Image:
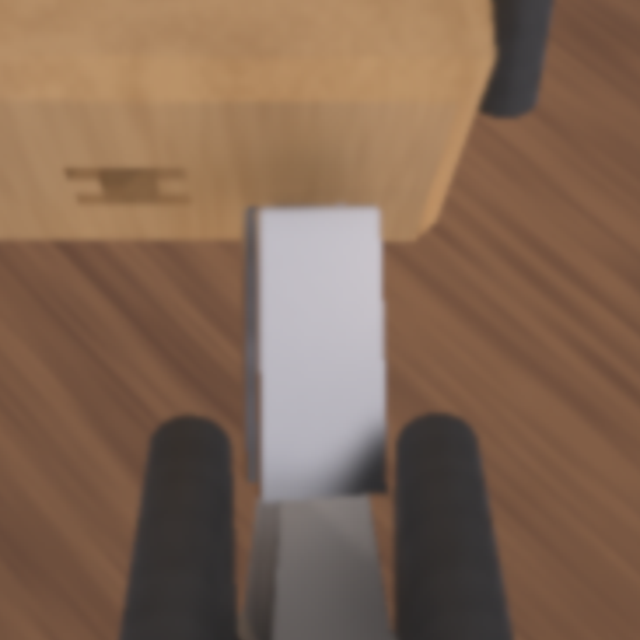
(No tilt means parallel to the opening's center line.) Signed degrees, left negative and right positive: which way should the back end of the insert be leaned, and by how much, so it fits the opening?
-2°
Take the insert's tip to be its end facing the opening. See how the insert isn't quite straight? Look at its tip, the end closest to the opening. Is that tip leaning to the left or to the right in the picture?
Left
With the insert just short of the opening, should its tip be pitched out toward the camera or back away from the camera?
Back away from the camera
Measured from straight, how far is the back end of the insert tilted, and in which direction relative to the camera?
17°, away from the camera
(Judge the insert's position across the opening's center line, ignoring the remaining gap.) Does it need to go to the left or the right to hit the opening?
left
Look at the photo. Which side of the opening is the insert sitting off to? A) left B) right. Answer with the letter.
B
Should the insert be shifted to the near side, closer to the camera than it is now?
No
